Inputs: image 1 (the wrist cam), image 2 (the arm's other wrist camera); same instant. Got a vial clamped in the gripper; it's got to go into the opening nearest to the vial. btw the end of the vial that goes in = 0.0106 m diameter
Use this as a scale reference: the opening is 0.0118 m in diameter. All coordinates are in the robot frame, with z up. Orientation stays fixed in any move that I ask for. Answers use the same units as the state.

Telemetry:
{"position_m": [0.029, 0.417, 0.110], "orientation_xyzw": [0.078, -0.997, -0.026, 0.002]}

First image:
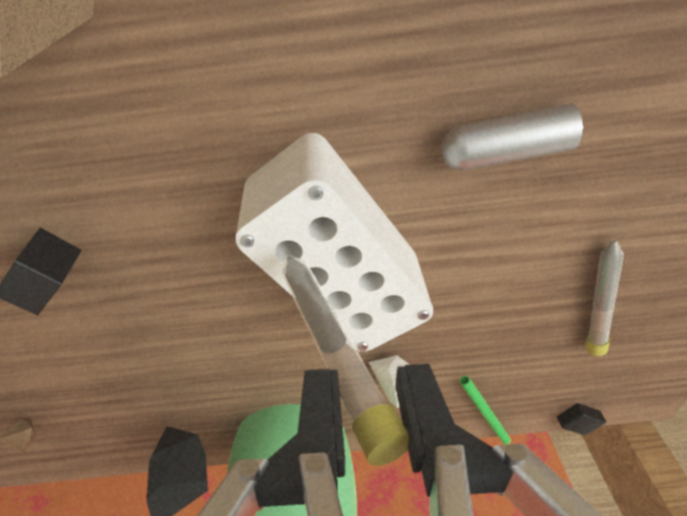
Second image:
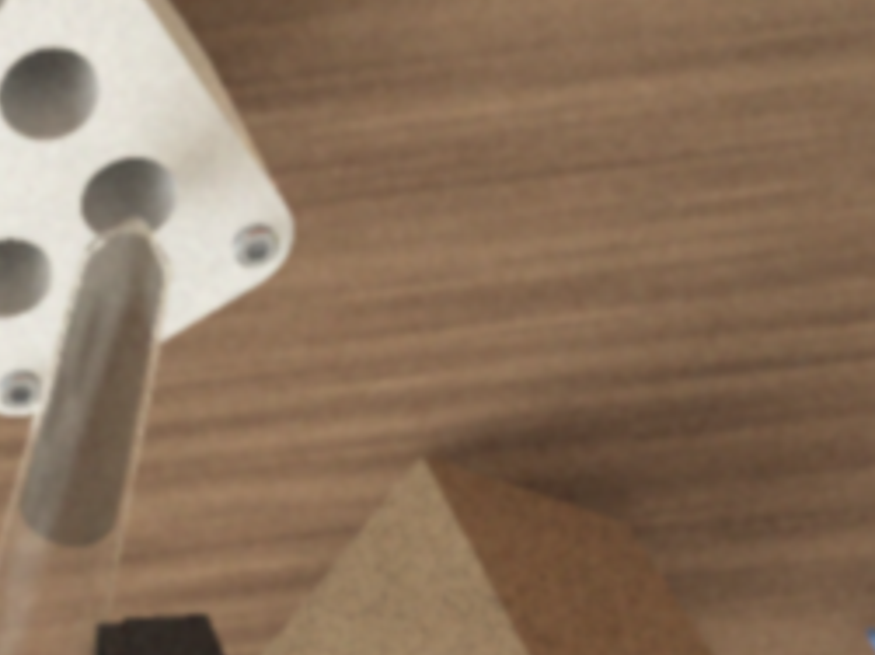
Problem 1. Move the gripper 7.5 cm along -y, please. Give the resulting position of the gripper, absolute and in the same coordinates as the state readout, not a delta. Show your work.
Now at [0.029, 0.417, 0.110]
Move by [0.000, -0.075, 0.000]
x: 0.029 + 0.000 = 0.029
y: 0.417 - 0.075 = 0.342
z: 0.110 + 0.000 = 0.110
Answer: [0.029, 0.342, 0.110]

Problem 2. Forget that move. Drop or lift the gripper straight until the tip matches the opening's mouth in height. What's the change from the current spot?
[0.000, 0.000, -0.005]
